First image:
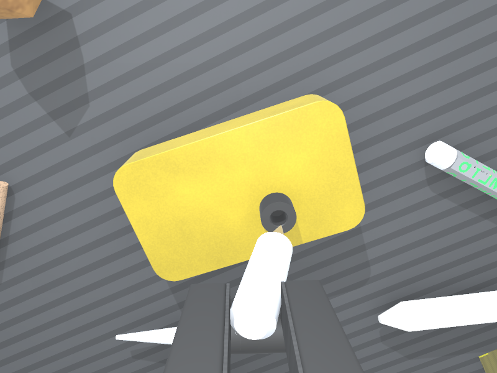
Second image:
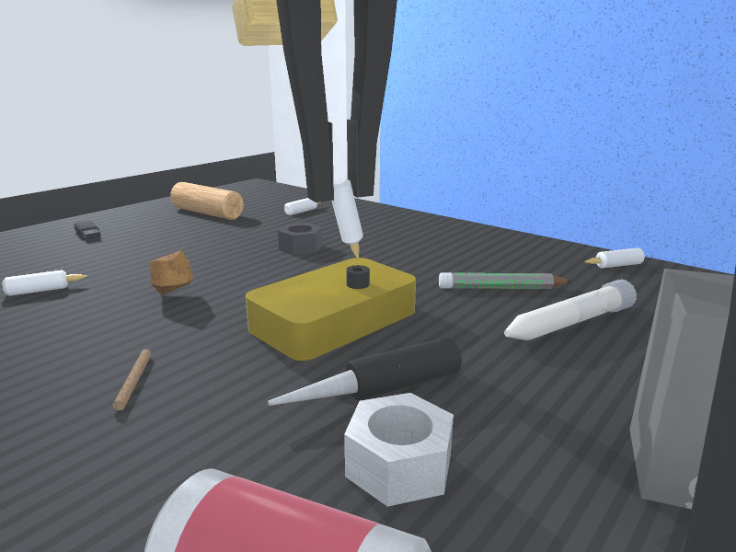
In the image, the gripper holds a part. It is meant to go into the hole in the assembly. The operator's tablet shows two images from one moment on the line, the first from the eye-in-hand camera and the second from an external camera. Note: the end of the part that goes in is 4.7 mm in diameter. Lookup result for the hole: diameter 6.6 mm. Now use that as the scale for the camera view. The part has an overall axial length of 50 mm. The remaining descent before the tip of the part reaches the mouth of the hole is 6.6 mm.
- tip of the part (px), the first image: (280, 226)
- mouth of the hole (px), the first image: (278, 218)
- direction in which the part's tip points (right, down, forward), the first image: [0.23, -0.40, 0.89]
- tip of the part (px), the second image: (357, 258)
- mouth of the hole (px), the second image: (357, 269)
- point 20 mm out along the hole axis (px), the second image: (357, 237)
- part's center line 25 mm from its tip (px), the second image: (348, 221)
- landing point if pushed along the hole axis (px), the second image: (358, 269)
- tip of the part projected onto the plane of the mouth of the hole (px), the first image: (278, 218)
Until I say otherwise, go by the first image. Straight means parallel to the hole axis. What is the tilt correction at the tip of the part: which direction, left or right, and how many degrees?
Left, 16°
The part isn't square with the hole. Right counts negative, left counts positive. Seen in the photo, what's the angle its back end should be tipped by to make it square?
-16°
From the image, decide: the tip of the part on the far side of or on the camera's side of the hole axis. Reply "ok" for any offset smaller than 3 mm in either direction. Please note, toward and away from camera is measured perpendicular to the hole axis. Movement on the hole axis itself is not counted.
ok
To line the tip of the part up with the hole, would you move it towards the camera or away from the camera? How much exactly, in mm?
0 mm
